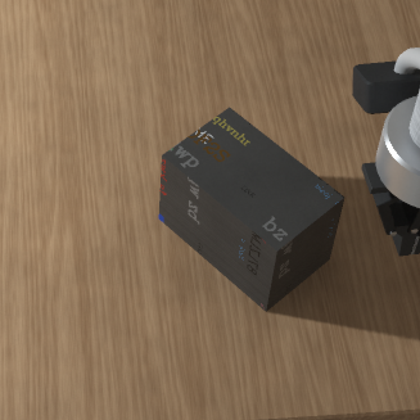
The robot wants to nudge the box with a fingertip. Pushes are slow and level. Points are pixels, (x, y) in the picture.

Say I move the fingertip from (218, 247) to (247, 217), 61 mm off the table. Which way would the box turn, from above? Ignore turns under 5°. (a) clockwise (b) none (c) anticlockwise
c
